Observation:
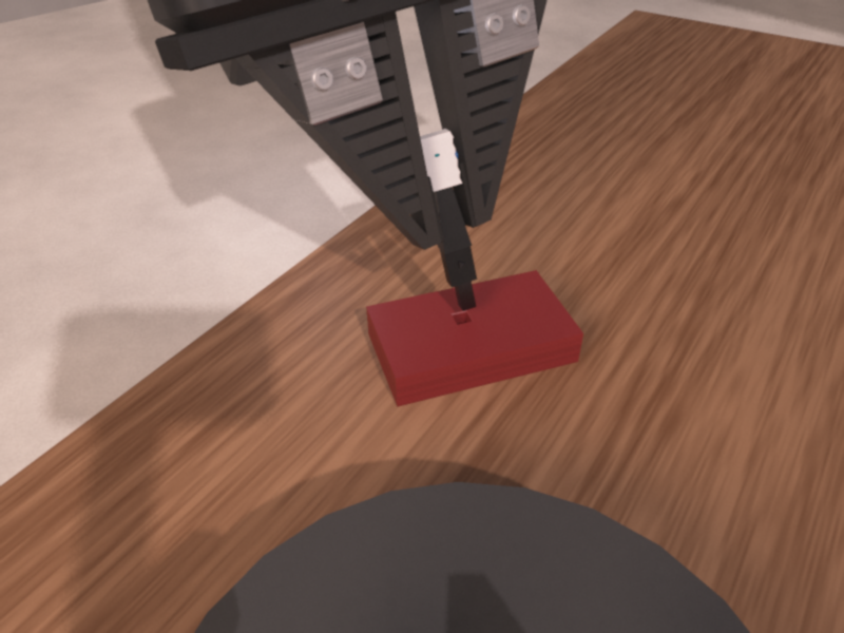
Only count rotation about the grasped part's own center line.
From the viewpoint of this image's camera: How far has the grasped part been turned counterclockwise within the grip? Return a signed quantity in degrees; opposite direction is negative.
-16
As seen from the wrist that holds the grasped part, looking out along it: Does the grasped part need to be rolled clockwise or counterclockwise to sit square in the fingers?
Counterclockwise
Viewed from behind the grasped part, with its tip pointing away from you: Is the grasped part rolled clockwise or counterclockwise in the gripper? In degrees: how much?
16° clockwise
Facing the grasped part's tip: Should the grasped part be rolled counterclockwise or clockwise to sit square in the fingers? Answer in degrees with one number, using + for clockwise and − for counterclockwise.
+16
